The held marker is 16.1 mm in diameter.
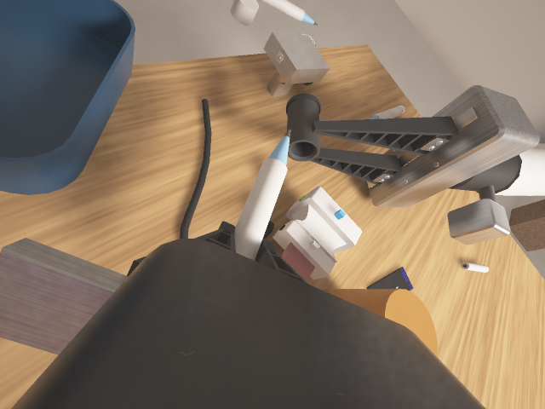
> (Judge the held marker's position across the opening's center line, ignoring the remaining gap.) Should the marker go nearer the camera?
No

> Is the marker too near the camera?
Yes

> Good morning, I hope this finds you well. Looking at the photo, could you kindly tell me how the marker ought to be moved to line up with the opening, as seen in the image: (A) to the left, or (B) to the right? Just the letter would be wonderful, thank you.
B

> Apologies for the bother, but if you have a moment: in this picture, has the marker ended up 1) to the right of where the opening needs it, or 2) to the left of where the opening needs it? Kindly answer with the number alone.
2

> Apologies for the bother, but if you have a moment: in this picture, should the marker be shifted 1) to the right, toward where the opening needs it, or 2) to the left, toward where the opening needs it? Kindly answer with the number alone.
1

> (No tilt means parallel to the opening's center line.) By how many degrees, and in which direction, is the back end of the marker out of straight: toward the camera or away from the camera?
3°, toward the camera

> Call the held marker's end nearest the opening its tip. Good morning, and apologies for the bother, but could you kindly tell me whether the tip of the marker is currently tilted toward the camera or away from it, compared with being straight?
Away

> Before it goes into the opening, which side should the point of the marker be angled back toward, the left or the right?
It should be angled back toward the left.

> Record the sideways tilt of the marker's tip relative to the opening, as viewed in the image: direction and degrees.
Right, 15°

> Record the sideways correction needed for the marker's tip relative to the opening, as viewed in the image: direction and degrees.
Left, 15°
